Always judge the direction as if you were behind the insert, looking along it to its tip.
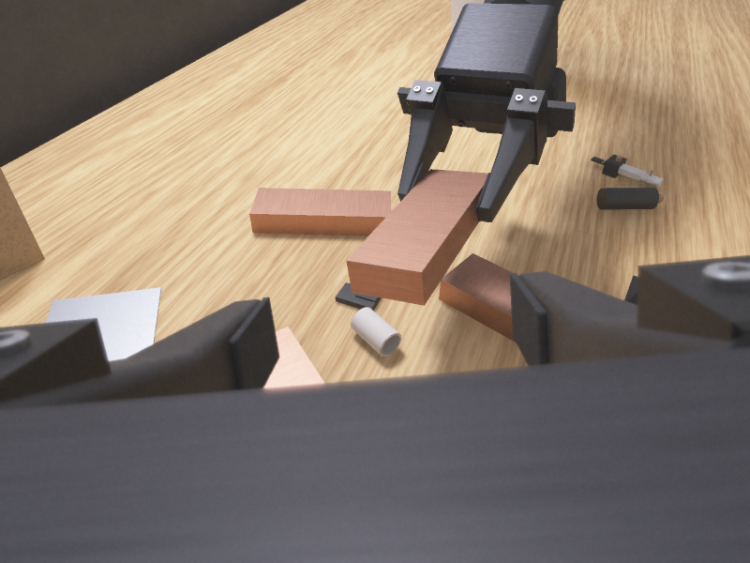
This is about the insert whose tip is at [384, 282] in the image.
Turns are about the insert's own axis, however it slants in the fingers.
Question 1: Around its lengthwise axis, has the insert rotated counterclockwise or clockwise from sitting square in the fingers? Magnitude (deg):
4 degrees clockwise
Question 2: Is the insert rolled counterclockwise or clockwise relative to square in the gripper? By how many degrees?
4 degrees clockwise
